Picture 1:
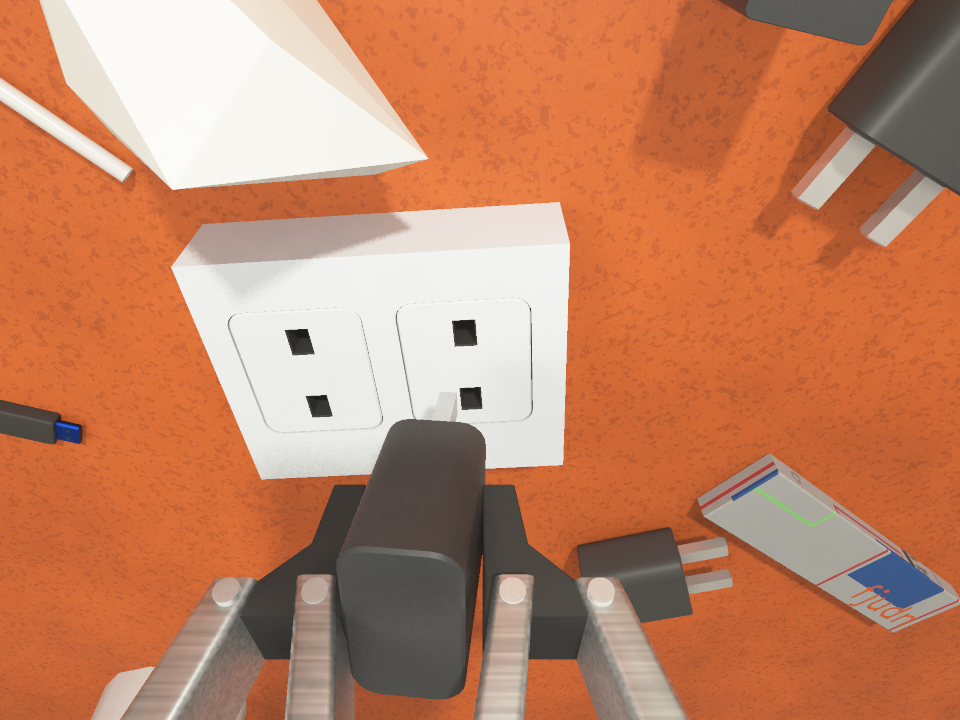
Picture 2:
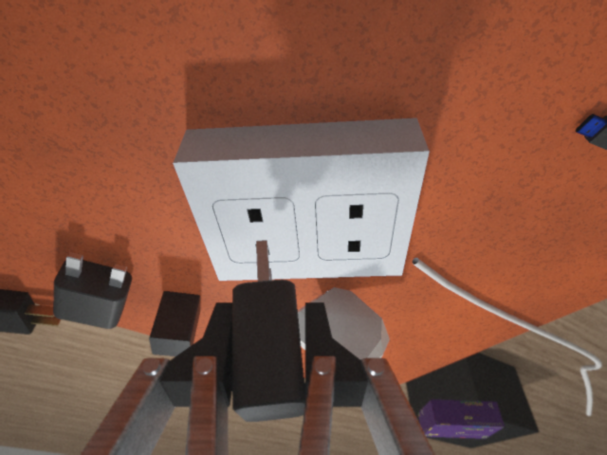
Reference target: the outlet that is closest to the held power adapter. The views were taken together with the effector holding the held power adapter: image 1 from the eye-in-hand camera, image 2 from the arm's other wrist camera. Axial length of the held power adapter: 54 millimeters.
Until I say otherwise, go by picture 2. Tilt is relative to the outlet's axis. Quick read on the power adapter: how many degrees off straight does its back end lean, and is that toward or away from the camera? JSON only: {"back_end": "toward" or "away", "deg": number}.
{"back_end": "away", "deg": 9}
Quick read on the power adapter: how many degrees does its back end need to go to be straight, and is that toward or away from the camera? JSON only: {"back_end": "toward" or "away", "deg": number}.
{"back_end": "toward", "deg": 9}
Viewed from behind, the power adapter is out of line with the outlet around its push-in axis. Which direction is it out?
Clockwise
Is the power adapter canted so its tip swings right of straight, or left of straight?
Left
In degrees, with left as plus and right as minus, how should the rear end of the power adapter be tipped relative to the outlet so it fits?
+8°
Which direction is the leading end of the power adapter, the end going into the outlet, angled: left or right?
left
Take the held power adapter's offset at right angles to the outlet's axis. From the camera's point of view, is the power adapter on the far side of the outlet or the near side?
The near side
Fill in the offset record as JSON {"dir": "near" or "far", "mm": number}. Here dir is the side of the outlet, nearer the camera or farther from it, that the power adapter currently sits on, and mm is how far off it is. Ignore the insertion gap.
{"dir": "near", "mm": 8}
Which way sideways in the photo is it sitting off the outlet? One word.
right
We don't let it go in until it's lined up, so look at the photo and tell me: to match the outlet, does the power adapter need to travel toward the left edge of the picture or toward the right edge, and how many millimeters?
Toward the left edge, 3 mm
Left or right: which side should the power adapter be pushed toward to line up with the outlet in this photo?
left
